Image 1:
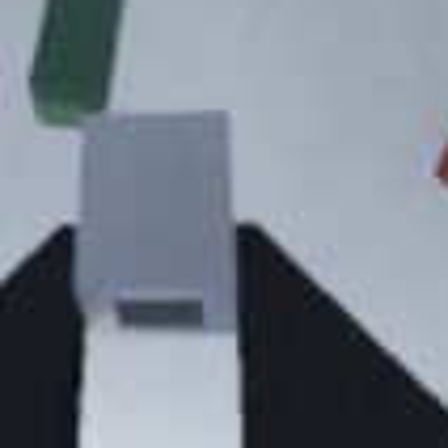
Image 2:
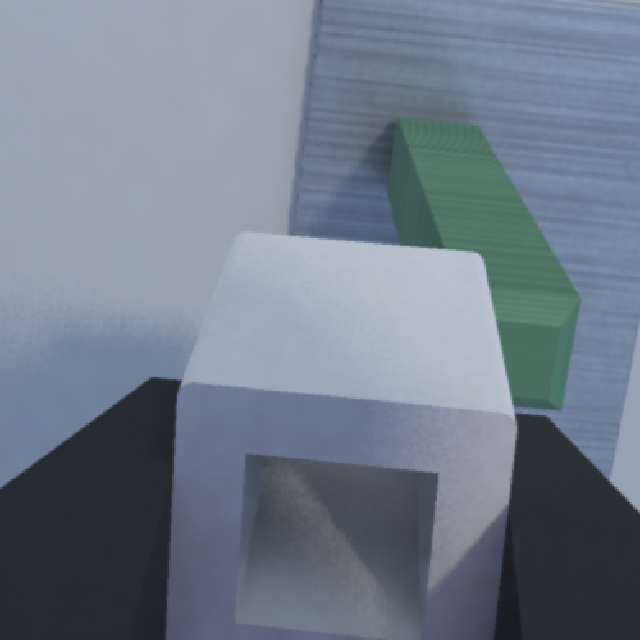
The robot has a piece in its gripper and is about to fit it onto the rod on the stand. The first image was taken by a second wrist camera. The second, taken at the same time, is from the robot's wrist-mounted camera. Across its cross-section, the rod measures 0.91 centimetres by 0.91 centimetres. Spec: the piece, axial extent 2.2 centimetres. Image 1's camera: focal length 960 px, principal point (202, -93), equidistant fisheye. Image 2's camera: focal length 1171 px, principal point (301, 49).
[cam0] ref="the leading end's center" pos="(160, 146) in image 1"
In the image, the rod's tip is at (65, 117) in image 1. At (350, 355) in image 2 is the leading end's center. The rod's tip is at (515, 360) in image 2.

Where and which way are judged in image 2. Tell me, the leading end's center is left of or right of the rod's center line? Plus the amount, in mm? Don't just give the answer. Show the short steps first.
Leading end at (350, 355), rod at (515, 360)
Gap along the axis ≈ 2.6 mm
Pushed straight on, it lands at (347, 338)
Its miss has a component of 155.7 px left
Scale that way ≈ 13.87 px/mm
Offset = 155.7 / 13.87 = 11.2 mm
=> Left, 11.2 mm
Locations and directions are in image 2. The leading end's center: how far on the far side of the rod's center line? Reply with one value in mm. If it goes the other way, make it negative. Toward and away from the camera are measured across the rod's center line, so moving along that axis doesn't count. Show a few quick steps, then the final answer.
Image 2: leading end at (350, 355), rod at (515, 360)
Image 1: leading end at (160, 146), rod at (65, 117)
Let g be the gap along the axis, d the offset away from image 2's camera, and s the offset to the right in image 2
s ≈ -11.2 mm
In image 2 it looks -4.2 mm out along the axis: 0.49 g + 0.86 d + 0.11 s = -4.2
In image 1 it looks 1.3 mm out along the axis: 0.87 g - 0.41 d + 0.27 s = 1.3
Solving: g = 2.6 mm, d = -5.0 mm
=> -5.0
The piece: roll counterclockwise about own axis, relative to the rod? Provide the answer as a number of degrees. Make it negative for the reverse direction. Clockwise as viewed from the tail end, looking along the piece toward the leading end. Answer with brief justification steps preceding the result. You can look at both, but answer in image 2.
Across its leading end, its midline runs from (228, 344) to (472, 367)
Matched to the rod, that would run from (229, 339) to (472, 372)
So it's rolled about 3° counterclockwise
=> 3
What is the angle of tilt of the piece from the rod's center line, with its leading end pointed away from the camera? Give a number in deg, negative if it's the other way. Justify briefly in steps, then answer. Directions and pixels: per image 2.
Leading end at (350, 355)
20 mm back along its center line: (336, 527)
If it were straight, that would be at (372, 533)
The difference has a component of 13.4 px towards the camera
At about 16.8 px/mm, that's 13.4 / 16.8 = 0.8 mm
Its tail end leans asin(0.8 / 20) = 2° that way, so its leading end points away from the camera
=> 2
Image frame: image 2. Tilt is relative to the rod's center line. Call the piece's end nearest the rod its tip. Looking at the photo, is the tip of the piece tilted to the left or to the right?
To the right.
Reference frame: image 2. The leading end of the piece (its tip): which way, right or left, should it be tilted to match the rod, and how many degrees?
Left, 5°
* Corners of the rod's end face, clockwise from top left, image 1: (39, 102), (86, 107), (89, 131), (44, 126)
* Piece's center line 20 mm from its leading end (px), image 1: (159, 298)
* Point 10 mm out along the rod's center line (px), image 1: (52, 187)
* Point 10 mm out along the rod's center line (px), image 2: (545, 433)
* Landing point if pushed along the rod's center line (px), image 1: (162, 127)
